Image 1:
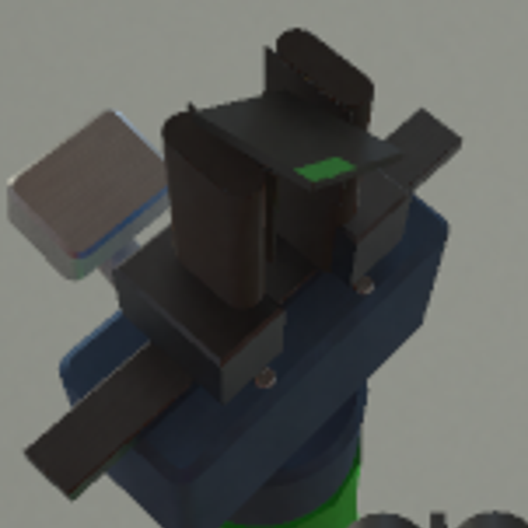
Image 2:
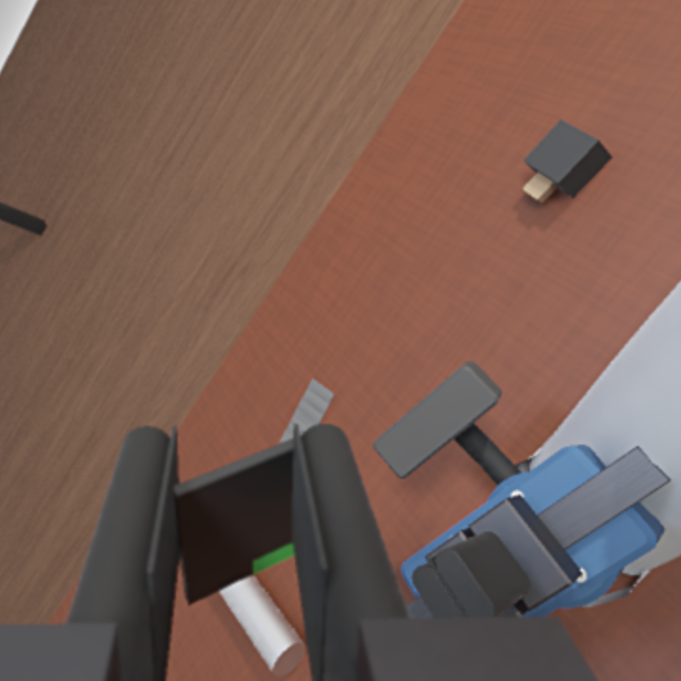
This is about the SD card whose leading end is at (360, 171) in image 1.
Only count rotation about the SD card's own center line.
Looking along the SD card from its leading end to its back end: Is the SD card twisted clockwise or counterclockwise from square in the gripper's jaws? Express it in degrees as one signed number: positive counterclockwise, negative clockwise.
-25.0

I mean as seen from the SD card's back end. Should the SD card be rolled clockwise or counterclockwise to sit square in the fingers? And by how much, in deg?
25.0° clockwise

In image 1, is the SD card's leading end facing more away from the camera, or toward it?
Toward
